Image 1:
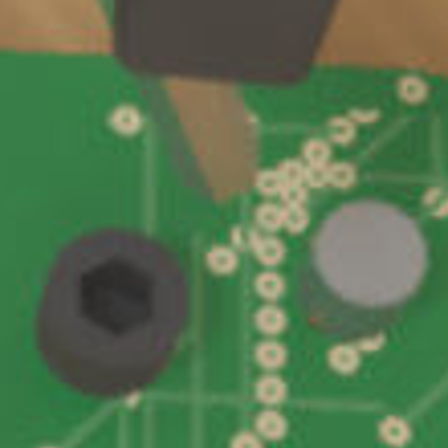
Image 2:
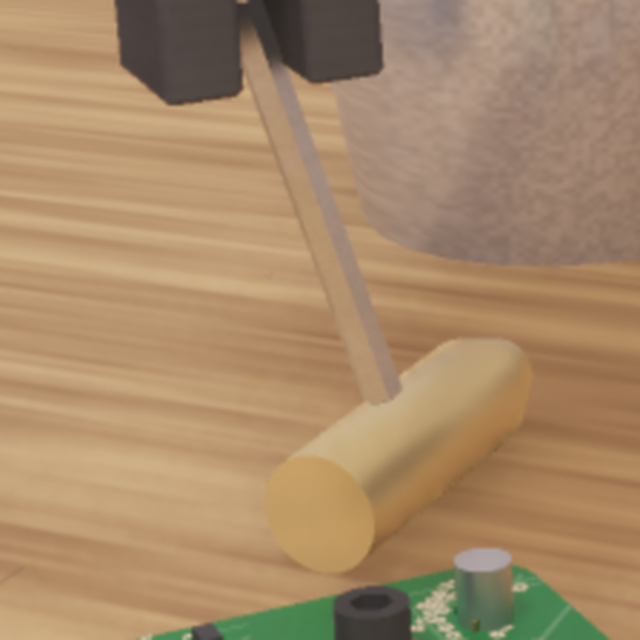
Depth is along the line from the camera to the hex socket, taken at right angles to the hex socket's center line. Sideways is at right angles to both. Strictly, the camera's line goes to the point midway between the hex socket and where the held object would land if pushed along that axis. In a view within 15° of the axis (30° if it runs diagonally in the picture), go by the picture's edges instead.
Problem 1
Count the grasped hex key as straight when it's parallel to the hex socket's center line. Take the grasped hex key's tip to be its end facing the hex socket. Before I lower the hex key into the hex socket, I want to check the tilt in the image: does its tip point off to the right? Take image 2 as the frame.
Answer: Yes
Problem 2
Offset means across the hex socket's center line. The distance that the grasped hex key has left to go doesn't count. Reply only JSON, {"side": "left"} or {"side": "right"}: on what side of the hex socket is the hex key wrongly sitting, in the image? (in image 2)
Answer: {"side": "right"}
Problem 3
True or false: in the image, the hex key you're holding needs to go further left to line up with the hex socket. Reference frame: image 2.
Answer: True
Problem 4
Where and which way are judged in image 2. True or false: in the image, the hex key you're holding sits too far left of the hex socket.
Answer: False
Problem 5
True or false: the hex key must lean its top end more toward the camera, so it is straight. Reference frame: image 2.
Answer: False
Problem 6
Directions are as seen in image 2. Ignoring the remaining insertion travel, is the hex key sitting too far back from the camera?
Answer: Yes.
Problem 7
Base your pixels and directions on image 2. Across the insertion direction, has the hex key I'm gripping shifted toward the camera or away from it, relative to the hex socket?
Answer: It has shifted away from the camera.
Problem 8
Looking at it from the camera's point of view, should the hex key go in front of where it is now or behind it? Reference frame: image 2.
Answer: front
